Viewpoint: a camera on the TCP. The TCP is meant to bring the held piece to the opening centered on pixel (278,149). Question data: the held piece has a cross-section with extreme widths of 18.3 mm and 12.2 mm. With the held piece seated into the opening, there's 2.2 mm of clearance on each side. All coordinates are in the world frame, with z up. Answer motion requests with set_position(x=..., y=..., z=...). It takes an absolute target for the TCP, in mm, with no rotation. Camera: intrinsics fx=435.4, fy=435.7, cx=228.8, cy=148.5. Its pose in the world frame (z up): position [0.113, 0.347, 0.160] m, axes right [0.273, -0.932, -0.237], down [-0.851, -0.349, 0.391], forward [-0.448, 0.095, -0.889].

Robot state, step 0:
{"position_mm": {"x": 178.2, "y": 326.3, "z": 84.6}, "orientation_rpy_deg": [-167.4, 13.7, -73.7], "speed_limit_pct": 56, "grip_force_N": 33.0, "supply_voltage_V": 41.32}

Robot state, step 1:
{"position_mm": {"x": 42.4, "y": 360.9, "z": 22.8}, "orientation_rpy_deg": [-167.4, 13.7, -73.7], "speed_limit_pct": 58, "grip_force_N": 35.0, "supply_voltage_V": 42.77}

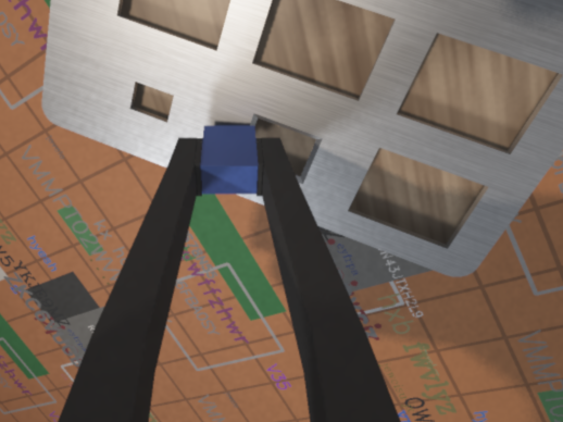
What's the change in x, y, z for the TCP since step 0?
{"x": -135.8, "y": 34.6, "z": -61.8}

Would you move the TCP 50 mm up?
set_position(x=42.4, y=360.9, z=72.8)
